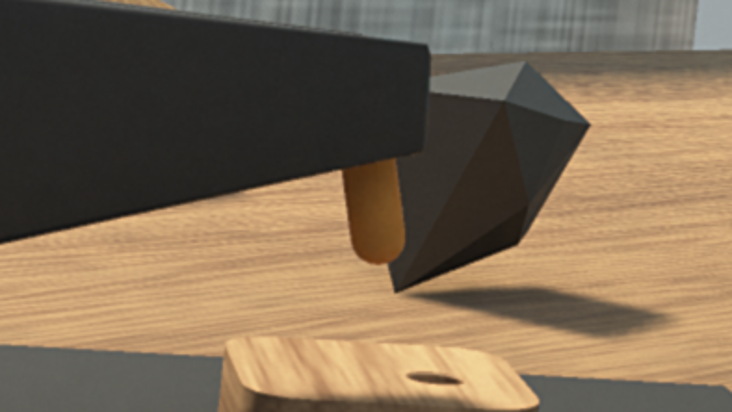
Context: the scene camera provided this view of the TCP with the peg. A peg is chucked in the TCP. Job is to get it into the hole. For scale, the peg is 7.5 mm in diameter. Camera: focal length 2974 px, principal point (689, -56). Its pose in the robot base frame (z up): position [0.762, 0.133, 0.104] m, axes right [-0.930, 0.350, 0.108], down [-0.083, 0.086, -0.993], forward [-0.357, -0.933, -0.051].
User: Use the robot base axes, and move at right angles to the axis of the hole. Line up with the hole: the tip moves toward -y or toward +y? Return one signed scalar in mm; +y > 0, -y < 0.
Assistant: -2.6
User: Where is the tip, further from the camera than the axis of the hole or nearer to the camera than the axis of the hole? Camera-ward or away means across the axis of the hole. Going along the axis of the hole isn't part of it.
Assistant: Nearer
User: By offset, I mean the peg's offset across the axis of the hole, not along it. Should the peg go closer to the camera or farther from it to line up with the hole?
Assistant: Farther
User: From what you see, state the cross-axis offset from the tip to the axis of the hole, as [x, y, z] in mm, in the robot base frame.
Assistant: [-10.3, -2.6, 0.0]
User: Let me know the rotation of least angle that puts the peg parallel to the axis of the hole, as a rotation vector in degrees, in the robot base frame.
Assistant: [-5, -12, 0]
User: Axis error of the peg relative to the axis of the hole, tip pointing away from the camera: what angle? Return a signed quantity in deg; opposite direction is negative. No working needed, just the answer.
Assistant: -1
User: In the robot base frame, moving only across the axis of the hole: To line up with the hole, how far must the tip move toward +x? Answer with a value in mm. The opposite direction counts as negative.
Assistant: -10.3
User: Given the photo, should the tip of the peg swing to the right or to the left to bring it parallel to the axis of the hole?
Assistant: Left
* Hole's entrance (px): (436, 378)
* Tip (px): (381, 264)
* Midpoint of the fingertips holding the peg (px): (388, 90)
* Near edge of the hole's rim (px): (436, 384)
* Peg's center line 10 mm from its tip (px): (371, 191)
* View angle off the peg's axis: 82°
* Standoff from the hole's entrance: 16.1 mm
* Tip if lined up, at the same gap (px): (448, 263)
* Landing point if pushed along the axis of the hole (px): (369, 380)
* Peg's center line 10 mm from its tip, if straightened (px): (388, 191)
